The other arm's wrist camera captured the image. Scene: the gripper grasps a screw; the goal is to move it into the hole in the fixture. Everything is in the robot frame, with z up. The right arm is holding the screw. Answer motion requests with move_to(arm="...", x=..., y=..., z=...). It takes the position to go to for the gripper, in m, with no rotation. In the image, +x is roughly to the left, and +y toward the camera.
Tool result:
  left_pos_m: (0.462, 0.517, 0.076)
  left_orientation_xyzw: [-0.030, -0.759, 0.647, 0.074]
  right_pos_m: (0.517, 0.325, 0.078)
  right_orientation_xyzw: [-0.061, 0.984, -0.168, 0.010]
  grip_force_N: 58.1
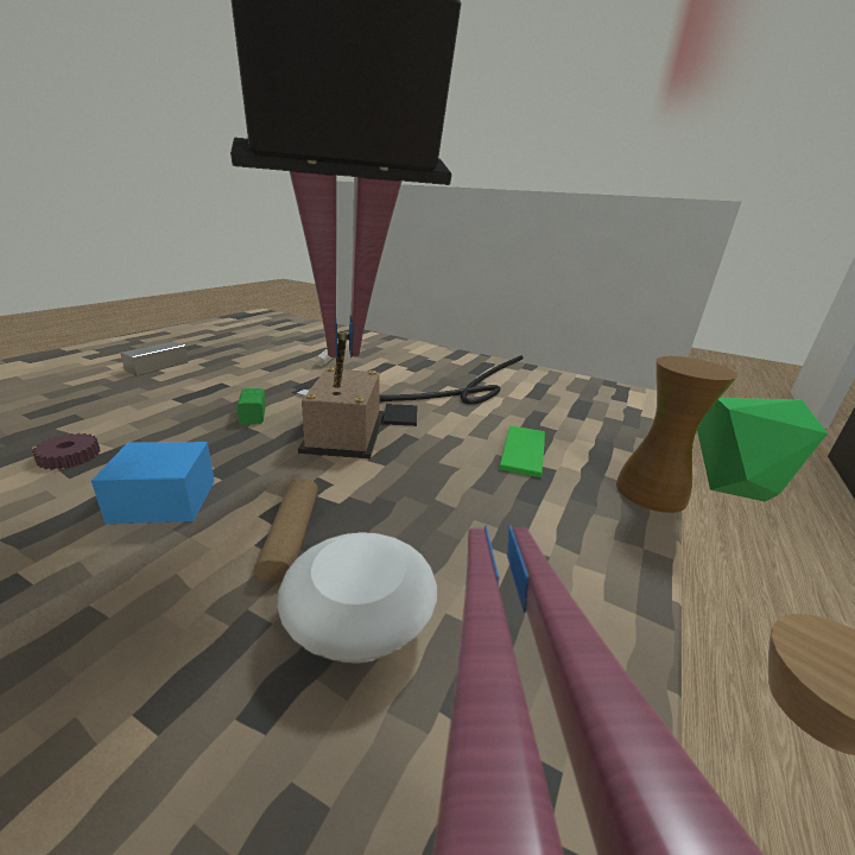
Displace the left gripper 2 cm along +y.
move_to(arm="left", x=0.462, y=0.537, z=0.076)
